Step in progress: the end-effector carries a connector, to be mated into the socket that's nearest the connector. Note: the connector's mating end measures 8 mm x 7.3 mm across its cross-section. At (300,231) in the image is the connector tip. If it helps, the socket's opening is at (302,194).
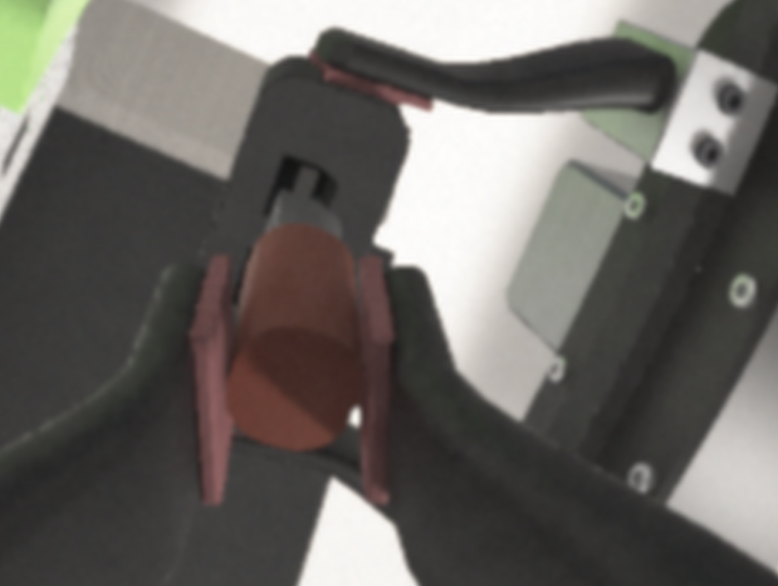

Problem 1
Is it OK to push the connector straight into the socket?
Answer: Yes. It's lined up and straight, so push it straight in.
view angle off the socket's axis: 18.1 deg
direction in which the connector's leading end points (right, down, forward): [0.01, -0.24, 0.97]
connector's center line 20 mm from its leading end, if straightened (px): (297,309)
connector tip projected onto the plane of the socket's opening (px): (302,194)
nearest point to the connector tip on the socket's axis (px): (300,231)
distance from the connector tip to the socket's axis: 0.000 m
